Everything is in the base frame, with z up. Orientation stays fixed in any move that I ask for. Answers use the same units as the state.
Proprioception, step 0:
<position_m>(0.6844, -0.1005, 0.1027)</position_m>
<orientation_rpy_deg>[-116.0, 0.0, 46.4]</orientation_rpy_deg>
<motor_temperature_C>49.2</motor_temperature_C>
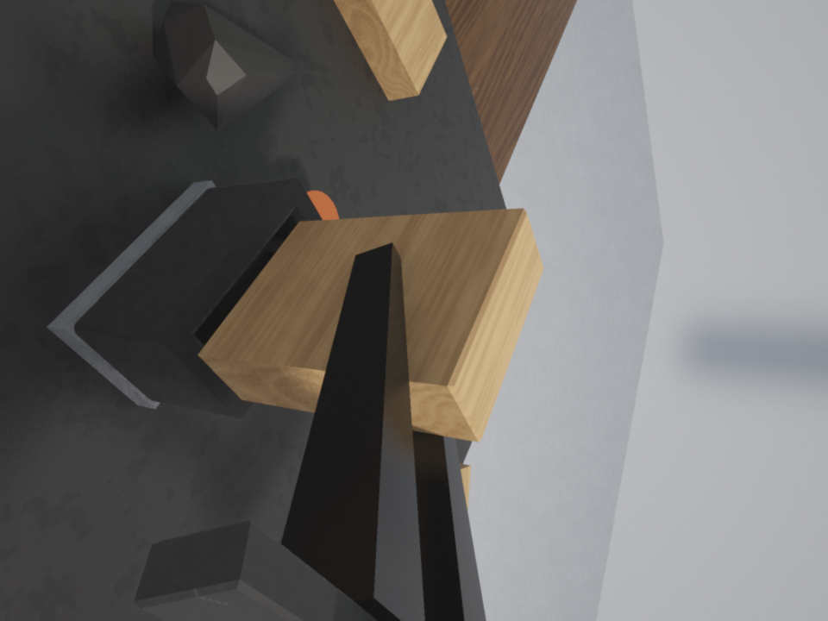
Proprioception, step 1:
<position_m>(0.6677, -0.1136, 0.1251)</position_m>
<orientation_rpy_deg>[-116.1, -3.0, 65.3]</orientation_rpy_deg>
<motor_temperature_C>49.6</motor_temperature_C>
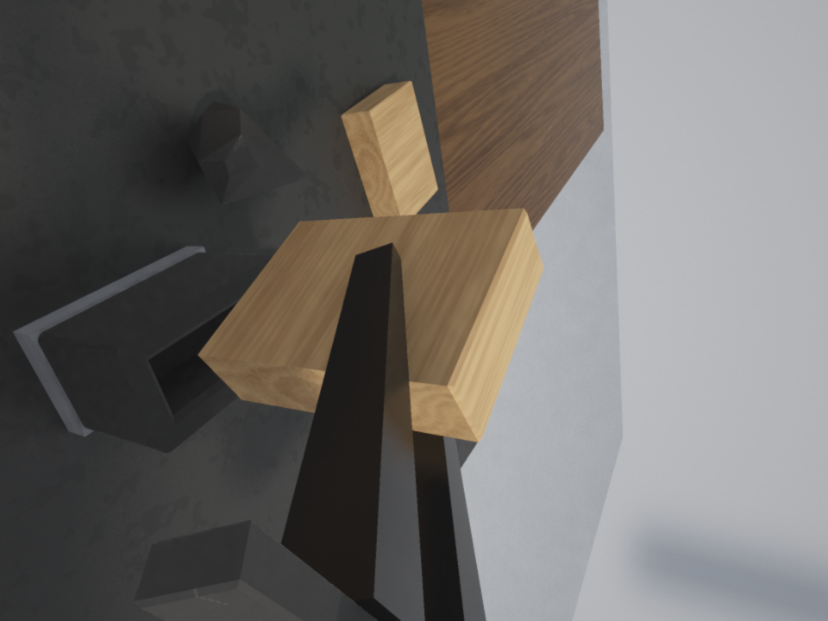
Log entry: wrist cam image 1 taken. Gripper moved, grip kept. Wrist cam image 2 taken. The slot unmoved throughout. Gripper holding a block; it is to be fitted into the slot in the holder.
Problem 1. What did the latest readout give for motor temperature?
49.6 C
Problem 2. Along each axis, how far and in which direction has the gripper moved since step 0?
(-0.0167, -0.0131, 0.0224)
